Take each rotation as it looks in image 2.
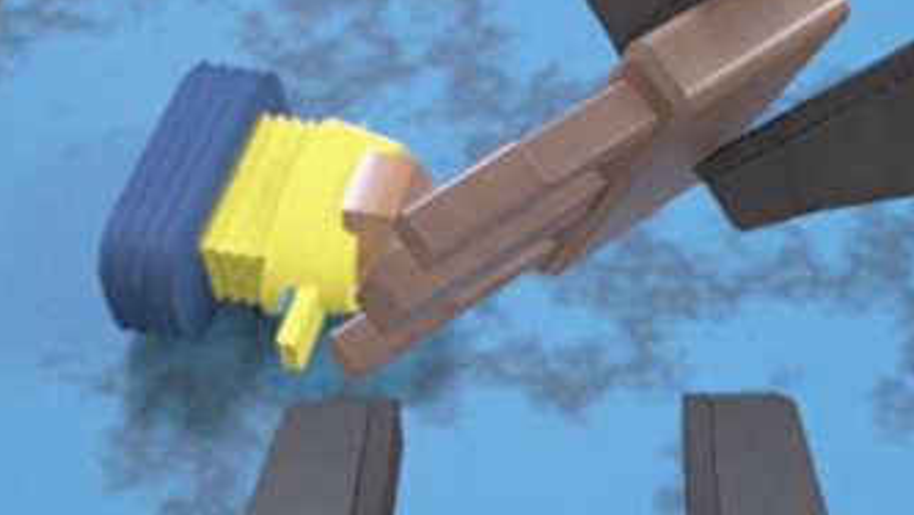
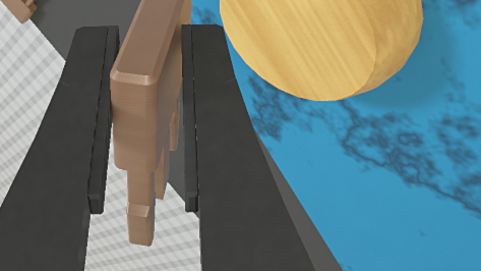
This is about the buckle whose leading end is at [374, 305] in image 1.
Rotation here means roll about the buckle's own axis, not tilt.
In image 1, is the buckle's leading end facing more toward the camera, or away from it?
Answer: Toward
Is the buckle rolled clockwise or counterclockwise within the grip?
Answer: Clockwise
